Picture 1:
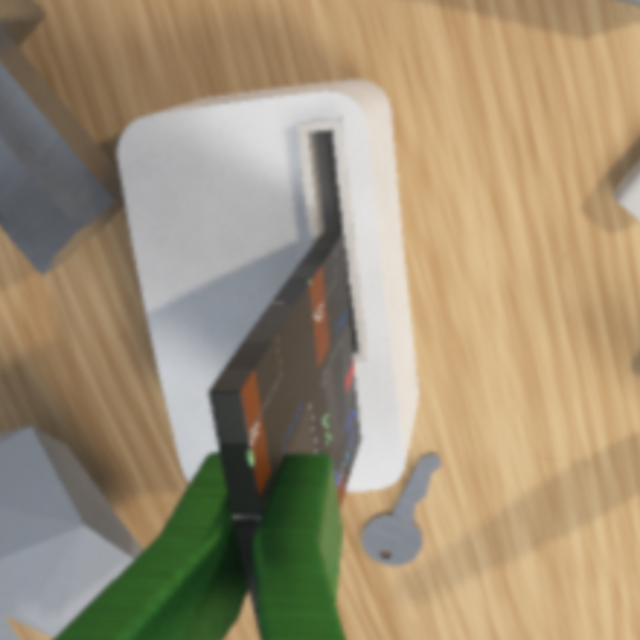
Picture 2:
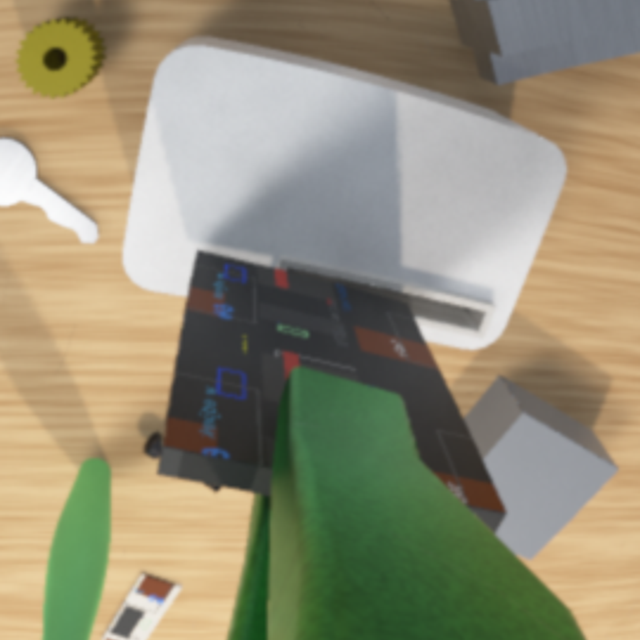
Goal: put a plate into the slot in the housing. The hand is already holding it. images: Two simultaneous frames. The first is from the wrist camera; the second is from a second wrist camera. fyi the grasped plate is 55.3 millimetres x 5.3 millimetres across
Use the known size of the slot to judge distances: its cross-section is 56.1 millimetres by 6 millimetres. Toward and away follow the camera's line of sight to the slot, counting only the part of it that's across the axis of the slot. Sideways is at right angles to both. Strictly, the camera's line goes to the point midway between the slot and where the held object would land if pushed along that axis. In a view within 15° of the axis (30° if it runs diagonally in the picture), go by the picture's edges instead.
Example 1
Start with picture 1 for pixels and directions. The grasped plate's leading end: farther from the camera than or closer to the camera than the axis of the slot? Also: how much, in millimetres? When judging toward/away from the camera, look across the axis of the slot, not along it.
19 mm farther
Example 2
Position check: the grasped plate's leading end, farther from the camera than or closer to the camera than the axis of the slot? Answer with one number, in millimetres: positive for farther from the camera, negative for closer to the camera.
19
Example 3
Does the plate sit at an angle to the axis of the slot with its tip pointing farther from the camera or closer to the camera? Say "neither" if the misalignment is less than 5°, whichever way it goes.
neither
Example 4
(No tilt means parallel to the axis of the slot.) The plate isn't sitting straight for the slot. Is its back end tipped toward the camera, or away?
Away
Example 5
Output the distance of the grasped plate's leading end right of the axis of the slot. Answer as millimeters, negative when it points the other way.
14
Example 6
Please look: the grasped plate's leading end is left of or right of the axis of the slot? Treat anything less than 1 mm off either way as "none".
Right
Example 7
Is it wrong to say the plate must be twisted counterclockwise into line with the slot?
No
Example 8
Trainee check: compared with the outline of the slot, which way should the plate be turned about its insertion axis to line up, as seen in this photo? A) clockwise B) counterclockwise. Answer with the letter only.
B
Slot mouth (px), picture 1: (332, 246)
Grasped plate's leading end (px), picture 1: (342, 341)
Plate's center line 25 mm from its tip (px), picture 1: (321, 385)
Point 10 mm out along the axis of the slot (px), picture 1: (324, 257)
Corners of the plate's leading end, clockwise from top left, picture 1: (321, 233), (343, 232), (362, 439), (342, 439)
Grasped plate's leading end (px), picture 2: (301, 284)
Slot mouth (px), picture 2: (388, 300)
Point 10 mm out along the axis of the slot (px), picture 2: (396, 316)
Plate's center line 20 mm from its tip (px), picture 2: (308, 317)
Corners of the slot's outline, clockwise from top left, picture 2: (287, 268), (487, 312), (479, 331), (281, 290)
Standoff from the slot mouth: 2 mm
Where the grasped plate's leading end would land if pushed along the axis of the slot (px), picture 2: (301, 281)
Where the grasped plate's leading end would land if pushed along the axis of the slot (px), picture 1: (343, 338)
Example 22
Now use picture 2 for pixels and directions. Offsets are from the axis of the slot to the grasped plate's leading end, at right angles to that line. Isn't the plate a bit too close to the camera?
Yes
